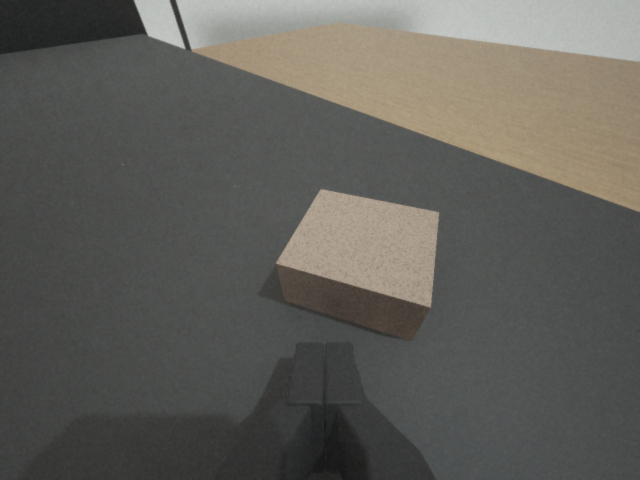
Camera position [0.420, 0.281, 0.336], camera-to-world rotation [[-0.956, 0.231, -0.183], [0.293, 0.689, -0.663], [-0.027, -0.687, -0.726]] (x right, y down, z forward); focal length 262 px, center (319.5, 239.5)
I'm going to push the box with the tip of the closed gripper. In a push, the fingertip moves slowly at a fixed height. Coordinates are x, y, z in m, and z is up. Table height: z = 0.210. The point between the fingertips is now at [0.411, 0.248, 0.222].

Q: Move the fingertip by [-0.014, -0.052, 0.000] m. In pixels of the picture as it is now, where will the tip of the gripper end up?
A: [319, 265]

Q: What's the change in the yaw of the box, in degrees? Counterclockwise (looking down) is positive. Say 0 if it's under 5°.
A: -25

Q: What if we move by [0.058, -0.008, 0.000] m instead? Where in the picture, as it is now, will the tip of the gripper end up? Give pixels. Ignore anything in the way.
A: [175, 397]
